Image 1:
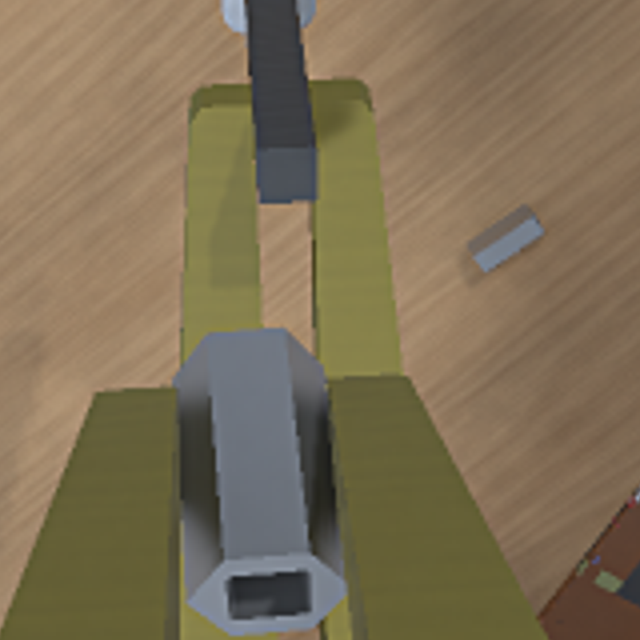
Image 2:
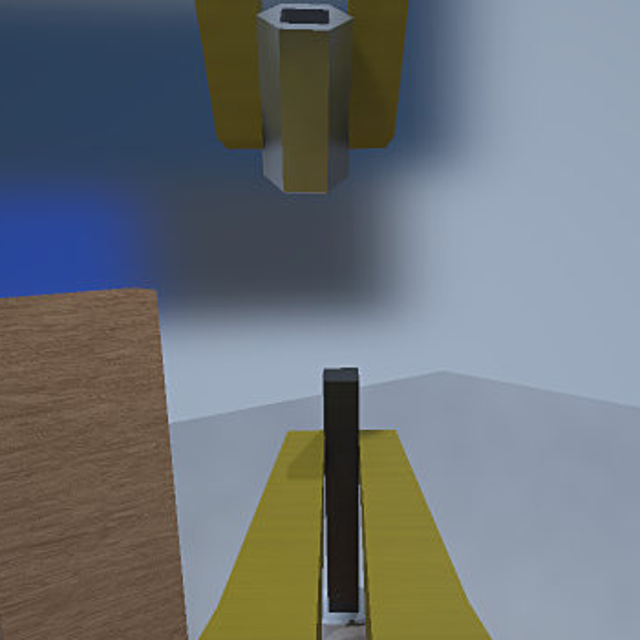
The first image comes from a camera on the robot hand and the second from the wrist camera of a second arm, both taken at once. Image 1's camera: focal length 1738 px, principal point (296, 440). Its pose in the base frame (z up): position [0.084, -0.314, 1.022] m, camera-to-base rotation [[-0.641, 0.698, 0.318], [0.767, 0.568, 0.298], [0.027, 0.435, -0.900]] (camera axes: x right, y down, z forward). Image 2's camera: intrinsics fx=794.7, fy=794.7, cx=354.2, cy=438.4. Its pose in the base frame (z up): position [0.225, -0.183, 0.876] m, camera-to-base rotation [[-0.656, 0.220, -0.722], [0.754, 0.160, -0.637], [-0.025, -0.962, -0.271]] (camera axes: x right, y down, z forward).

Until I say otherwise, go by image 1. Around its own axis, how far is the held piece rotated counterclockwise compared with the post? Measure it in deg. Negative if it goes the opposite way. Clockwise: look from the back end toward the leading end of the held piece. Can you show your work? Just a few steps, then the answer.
Across its leading end, its midline runs from (176, 376) to (318, 364)
Matched to the post, that would run from (176, 375) to (318, 364)
So it's rolled about 1° counterclockwise
So: 1

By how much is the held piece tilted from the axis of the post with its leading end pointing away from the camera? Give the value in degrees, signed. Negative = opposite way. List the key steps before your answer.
Leading end at (247, 370)
20 mm back along its center line: (266, 561)
If it were straight, that would be at (255, 511)
The difference has a component of 57.9 px away from the camera
At about 9.7 px/mm, that's 57.9 / 9.7 = 6.0 mm
Its back end leans asin(6.0 / 20) = 17° that way, so its leading end points toward the camera
So: -17

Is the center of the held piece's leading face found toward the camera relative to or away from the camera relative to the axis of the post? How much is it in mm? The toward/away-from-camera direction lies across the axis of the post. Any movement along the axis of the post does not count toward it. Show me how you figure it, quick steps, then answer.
Image 1: leading end at (247, 370), post at (287, 175)
Image 2: leading end at (306, 177), post at (340, 374)
Let g be the gap along the axis, d the offset away from image 1's camera, and s the offset to the right in image 1
s ≈ -5.2 mm
In image 1 it looks 16.5 mm out along the axis: 0.46 g + 0.89 d + 0.03 s = 16.5
In image 2 it looks 31.1 mm out along the axis: 0.93 g - 0.37 d + 0.01 s = 31.1
Solving: g = 34.0 mm, d = 1.2 mm
So: 1.2 mm away
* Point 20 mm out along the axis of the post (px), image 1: (297, 275)
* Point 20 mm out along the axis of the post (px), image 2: (339, 262)
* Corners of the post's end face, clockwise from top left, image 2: (323, 368), (358, 367), (359, 380), (322, 381)
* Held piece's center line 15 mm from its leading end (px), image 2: (305, 78)
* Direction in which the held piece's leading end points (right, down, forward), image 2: [-0.04, 0.73, 0.69]
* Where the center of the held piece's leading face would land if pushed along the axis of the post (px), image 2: (311, 377)
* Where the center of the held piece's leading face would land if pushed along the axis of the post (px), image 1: (238, 188)

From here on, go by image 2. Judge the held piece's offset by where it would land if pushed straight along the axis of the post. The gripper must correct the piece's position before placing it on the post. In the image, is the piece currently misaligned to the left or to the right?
To the left

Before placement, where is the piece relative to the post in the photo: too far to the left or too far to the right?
It's too far to the left.

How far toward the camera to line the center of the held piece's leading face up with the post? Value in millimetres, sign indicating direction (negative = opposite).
-1.1

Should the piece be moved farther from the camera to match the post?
Yes
